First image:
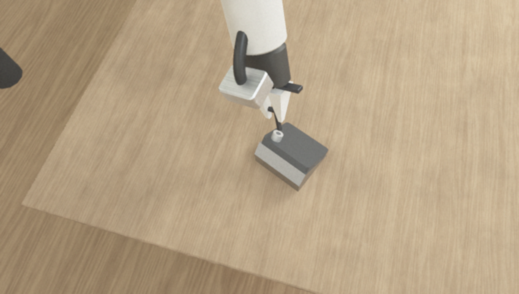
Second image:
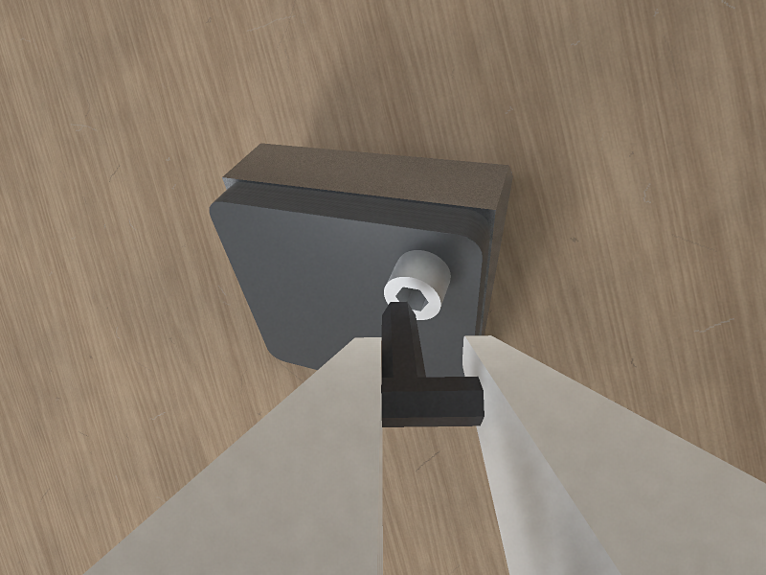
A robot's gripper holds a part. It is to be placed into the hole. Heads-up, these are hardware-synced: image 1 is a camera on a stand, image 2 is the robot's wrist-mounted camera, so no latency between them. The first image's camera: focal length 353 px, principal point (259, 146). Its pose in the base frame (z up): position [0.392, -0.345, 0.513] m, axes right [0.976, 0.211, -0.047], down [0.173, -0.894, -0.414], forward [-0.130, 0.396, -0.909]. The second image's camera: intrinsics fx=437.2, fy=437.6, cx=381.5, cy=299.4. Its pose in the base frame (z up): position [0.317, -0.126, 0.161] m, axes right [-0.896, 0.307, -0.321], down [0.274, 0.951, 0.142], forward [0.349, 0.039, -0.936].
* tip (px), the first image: (279, 129)
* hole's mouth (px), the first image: (278, 133)
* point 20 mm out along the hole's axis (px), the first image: (283, 122)
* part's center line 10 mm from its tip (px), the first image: (278, 124)
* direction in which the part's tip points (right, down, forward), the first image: [0.18, 0.71, 0.67]
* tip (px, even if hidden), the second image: (398, 314)
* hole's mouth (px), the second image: (411, 299)
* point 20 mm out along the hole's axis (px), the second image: (385, 360)
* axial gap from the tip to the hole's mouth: 8.6 mm
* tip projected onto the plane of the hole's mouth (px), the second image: (409, 289)
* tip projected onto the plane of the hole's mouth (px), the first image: (277, 134)

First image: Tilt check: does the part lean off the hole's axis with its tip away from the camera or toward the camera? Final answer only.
away

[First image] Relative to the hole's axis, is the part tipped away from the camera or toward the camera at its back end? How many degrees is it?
16° toward

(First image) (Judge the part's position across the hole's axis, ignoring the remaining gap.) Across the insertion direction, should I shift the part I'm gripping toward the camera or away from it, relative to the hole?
I should shift it away from the camera.

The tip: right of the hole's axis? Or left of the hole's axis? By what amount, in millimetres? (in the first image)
0.5 mm left

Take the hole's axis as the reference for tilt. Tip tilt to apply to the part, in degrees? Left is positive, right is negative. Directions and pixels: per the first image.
+26°

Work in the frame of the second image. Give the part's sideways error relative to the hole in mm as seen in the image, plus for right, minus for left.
-1.5 mm
